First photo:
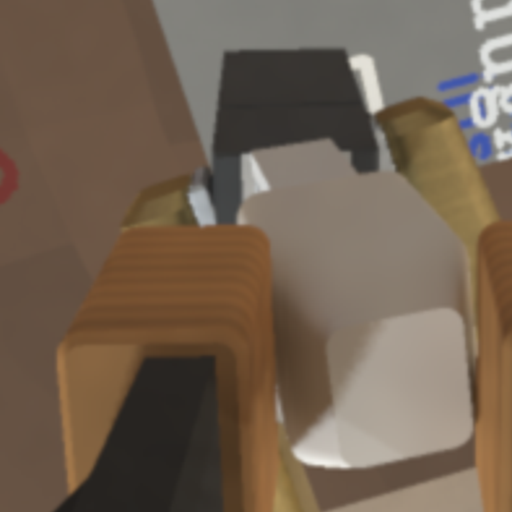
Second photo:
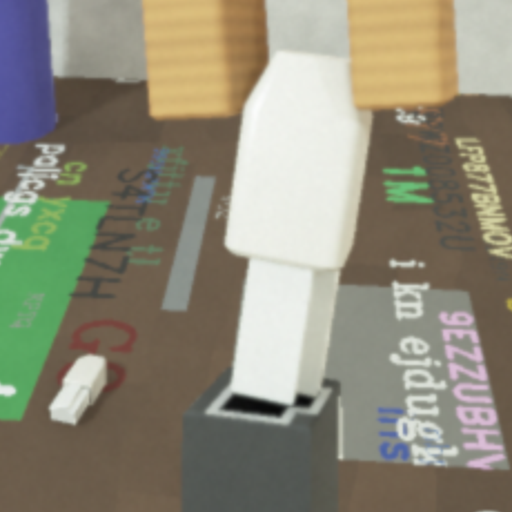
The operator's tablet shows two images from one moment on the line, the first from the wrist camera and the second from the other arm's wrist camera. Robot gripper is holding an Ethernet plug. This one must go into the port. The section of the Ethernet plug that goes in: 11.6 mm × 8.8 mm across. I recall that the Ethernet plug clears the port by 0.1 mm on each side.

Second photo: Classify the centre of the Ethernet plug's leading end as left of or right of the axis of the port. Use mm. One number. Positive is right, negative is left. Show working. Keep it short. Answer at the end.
Tip at (270, 379), port at (265, 394)
Gap along the axis ≈ 0.9 mm
Pushed straight in, it lands at (270, 387)
Its miss has a component of 5.8 px right
Scale that way ≈ 9.07 px/mm
Offset = 5.8 / 9.07 = 0.6 mm
Final answer: 0.6
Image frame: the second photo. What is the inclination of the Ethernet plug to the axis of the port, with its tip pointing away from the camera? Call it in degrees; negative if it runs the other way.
2
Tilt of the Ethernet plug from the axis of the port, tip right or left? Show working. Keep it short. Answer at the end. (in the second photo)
Tip at (270, 379)
30 mm back along its center line: (310, 114)
If it were straight, that would be at (274, 111)
The difference has a component of 36.2 px right
At about 9.23 px/mm, that's 36.2 / 9.23 = 3.9 mm
Its tail end leans asin(3.9 / 30) = 7° that way, so its tip points left
Final answer: Left
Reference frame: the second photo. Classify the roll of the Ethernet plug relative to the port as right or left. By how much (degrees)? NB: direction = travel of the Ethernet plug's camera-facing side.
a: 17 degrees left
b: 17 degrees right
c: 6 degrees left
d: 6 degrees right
d
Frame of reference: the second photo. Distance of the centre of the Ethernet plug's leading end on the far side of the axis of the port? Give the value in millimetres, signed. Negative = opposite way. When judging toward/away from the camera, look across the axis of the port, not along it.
2.1
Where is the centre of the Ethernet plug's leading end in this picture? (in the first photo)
(298, 211)
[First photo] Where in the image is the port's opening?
(298, 233)
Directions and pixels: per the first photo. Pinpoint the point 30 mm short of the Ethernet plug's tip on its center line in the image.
(377, 347)
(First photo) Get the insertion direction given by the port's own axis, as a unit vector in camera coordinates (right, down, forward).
[-0.14, -0.30, 0.94]
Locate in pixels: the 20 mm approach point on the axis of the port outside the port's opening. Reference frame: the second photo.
(267, 213)
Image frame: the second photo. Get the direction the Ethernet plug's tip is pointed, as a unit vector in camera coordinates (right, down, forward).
[-0.14, 0.98, 0.11]
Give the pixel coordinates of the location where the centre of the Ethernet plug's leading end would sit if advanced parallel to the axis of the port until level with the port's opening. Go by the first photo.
(298, 208)
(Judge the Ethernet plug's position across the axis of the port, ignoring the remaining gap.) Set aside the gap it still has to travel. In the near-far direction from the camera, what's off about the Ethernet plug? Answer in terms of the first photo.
It's too near the camera.
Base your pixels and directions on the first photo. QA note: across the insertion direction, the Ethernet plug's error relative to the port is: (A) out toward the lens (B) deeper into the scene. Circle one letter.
A
